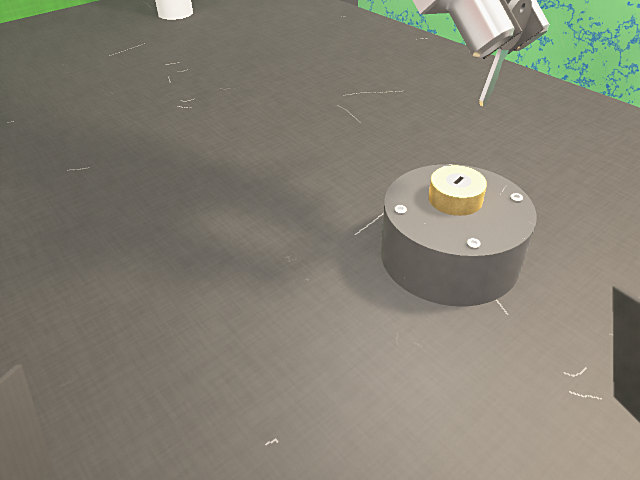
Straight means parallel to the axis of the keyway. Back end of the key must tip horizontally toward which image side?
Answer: Left

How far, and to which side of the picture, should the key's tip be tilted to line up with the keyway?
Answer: 9° to the right

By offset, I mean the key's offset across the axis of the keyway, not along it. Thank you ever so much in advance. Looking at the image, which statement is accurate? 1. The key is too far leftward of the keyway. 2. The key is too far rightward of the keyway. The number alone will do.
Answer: 2

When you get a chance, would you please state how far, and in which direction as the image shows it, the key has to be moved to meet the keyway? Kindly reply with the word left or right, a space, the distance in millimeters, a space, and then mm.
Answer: left 4.6 mm

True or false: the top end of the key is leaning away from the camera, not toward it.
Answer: True

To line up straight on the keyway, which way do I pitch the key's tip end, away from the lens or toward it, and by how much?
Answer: Away from the lens, 10°
